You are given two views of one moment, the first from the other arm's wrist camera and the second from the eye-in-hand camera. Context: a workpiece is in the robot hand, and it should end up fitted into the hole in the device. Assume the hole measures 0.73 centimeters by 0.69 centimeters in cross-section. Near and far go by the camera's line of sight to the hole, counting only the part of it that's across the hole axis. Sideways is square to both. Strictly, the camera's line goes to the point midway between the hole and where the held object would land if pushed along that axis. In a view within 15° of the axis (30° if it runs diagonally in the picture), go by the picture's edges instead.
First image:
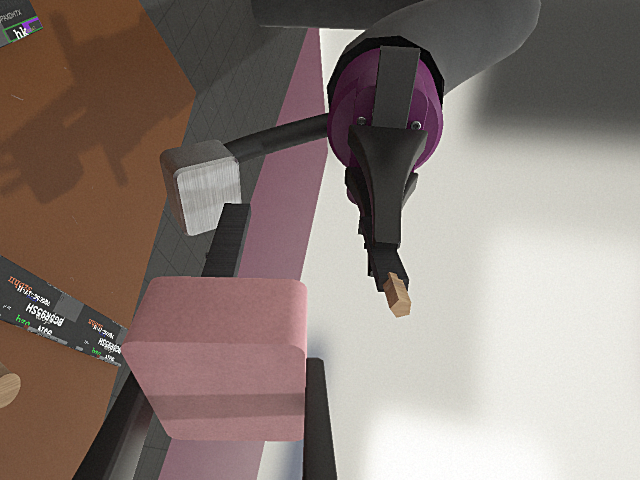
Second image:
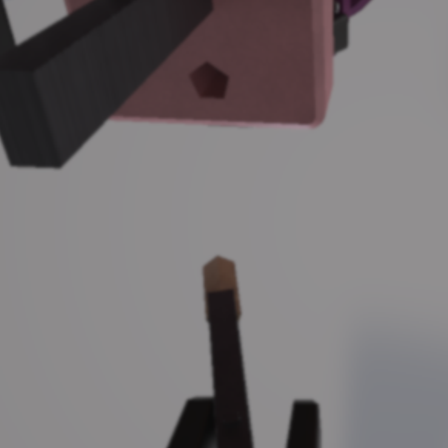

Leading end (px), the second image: (219, 267)
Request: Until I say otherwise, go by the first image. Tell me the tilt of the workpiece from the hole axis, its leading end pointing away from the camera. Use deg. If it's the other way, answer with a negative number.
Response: -17
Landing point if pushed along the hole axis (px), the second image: (230, 239)
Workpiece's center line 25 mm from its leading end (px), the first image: (386, 266)
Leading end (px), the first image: (401, 308)
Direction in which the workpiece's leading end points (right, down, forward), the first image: [0.00, 0.41, -0.91]
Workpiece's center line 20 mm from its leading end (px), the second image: (226, 338)
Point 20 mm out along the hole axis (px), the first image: (277, 278)
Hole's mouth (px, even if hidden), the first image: (271, 335)
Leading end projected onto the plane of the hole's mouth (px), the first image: (406, 337)
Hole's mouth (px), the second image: (209, 82)
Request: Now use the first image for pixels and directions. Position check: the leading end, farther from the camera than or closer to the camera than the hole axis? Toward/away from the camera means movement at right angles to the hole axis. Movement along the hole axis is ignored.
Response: Farther
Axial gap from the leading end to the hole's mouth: 9 mm
